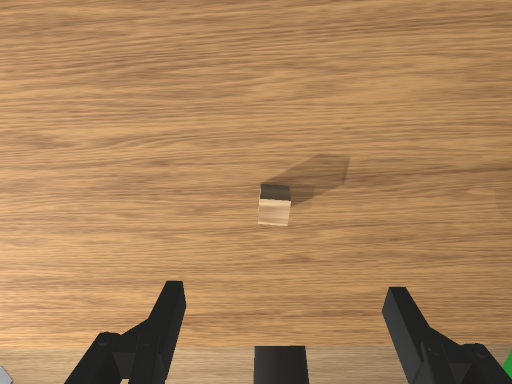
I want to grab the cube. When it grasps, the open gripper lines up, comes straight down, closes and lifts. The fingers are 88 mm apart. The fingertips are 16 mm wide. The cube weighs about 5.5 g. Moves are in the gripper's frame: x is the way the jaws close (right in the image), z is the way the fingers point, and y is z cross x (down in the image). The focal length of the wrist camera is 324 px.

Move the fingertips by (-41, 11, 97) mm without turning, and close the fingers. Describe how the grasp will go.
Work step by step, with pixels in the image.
Open fingertips: (159, 197) and (282, 200)
Their height above the table: 8 mm
Way in: a finger hits the cube at (282, 218).
Answer: A finger hits the cube on the way in.
